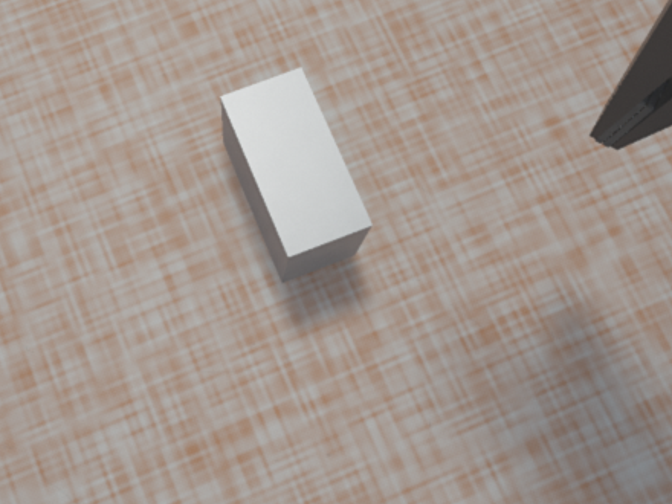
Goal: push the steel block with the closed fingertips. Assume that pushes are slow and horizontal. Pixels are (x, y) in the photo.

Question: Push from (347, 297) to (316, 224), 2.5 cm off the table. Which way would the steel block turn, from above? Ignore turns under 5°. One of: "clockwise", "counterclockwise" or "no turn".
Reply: no turn
